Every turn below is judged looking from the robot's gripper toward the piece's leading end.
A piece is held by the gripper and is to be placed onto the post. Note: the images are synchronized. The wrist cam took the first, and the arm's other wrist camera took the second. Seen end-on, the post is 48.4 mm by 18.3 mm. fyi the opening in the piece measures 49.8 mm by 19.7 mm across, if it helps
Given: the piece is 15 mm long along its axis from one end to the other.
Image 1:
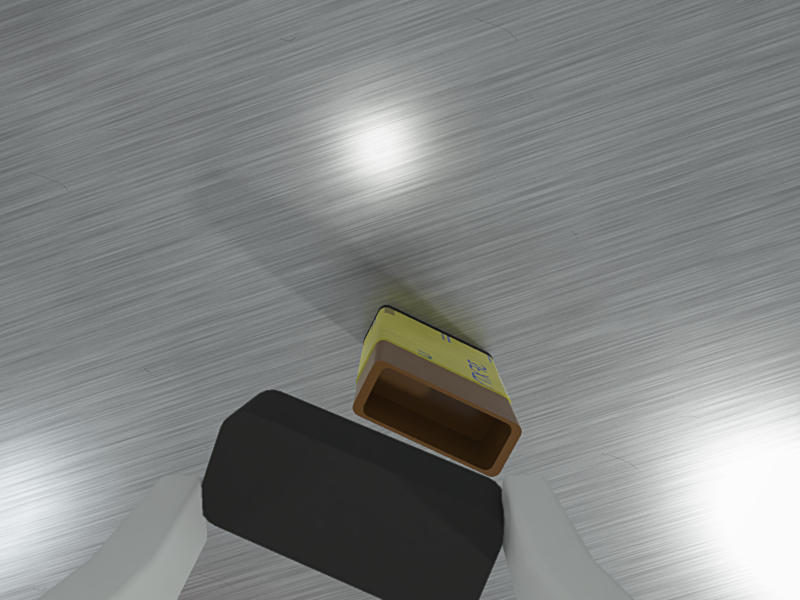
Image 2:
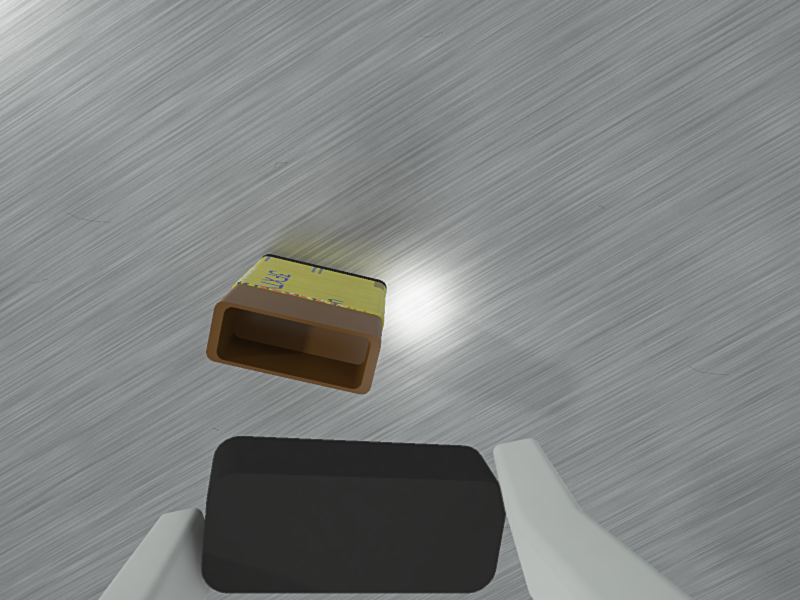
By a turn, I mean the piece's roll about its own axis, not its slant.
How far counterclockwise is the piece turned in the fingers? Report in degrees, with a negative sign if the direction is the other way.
-20
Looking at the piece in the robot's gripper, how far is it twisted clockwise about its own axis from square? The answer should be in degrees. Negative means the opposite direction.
20
